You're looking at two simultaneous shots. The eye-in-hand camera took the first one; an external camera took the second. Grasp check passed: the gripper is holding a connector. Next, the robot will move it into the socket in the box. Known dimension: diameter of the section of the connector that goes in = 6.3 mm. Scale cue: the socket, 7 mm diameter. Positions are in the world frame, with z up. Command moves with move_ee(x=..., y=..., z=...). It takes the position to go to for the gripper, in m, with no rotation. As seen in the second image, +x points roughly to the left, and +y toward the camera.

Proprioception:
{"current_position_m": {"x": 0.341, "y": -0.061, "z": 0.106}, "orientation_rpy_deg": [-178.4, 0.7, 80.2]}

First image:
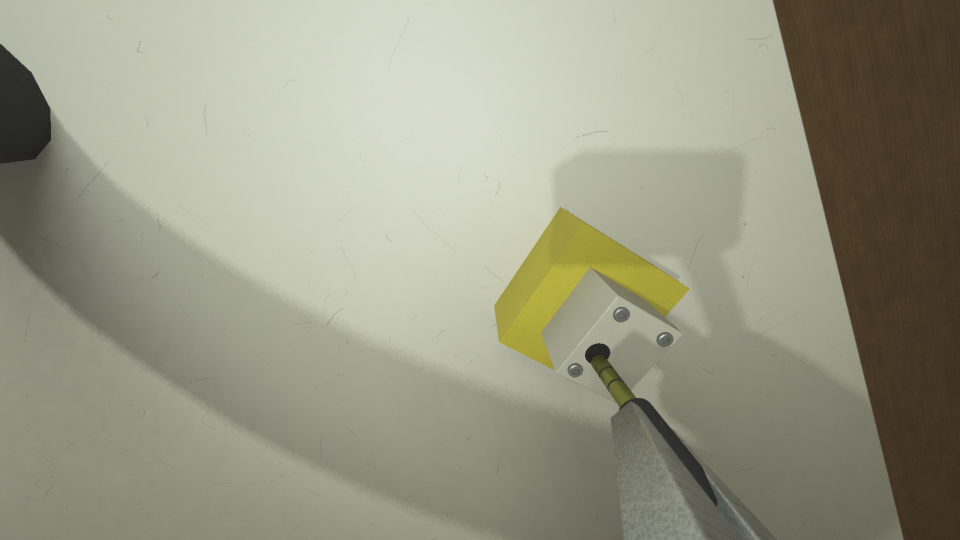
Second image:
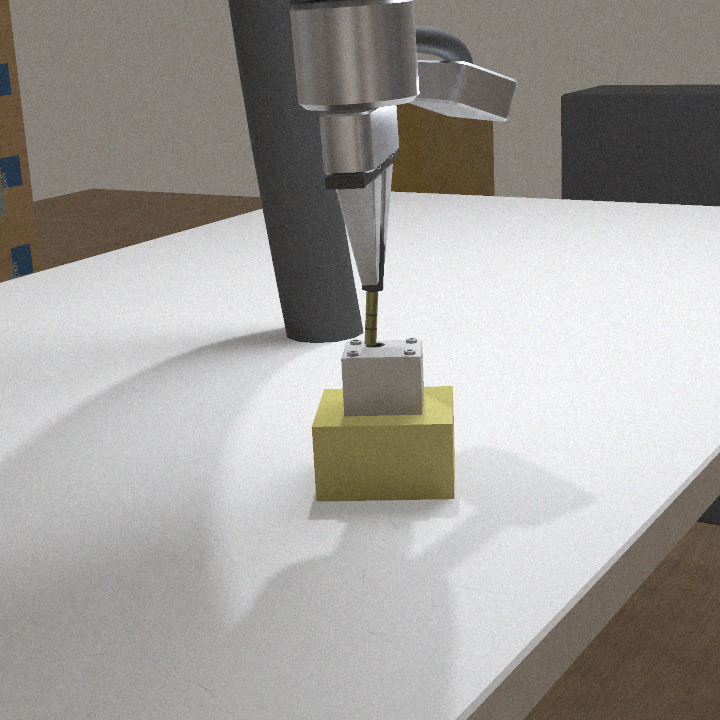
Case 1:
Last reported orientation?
[-178.4, 0.7, 80.2]

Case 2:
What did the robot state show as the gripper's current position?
{"x": 0.341, "y": -0.061, "z": 0.106}

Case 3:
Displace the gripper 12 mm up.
move_ee(x=0.341, y=-0.061, z=0.118)
